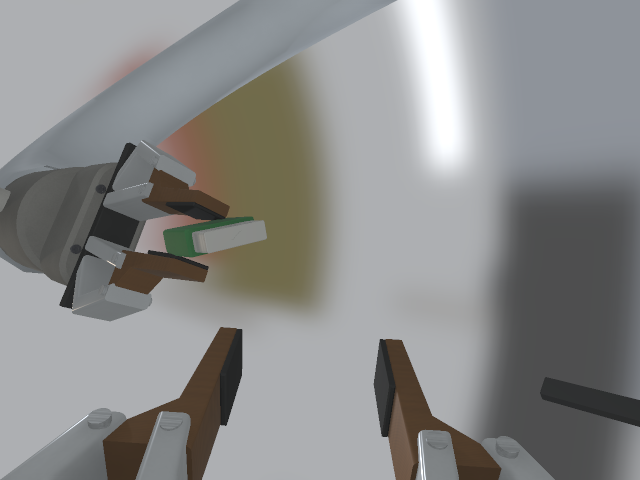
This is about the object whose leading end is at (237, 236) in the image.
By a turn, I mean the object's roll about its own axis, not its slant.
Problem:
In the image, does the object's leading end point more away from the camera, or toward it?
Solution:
toward
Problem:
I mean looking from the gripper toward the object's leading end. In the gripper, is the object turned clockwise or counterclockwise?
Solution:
clockwise
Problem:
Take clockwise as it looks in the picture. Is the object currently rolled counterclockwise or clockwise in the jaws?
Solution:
counterclockwise
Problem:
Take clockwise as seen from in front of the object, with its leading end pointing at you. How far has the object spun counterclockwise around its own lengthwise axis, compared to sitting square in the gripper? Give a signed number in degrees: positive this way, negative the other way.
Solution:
31.9
